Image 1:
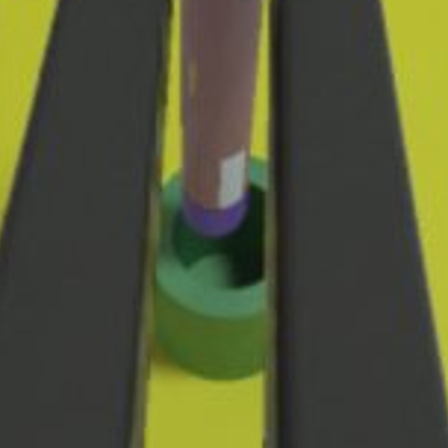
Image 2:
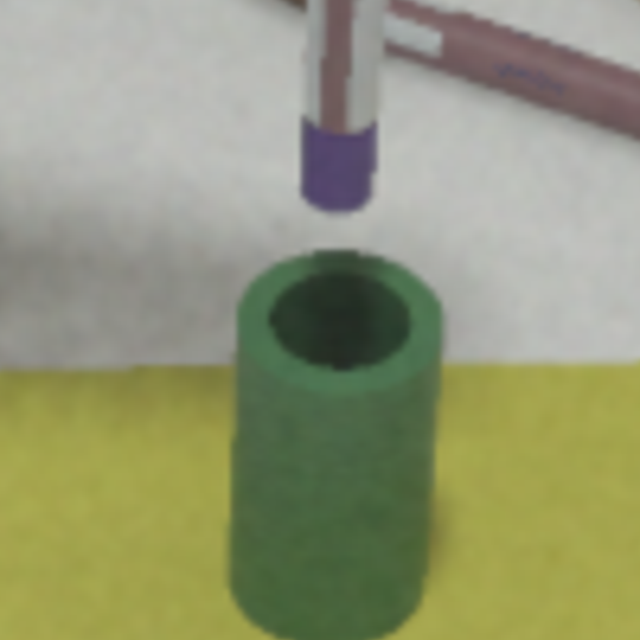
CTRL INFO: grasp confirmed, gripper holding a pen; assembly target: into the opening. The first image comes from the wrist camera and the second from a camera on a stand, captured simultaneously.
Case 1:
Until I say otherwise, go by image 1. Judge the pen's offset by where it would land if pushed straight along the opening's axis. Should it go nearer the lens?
No
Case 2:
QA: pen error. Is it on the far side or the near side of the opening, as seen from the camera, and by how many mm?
Near side, 1.1 mm
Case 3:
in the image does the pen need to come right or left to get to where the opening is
right
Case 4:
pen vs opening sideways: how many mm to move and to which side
2.1 mm, right
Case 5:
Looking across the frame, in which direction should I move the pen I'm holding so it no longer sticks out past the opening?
To the right.
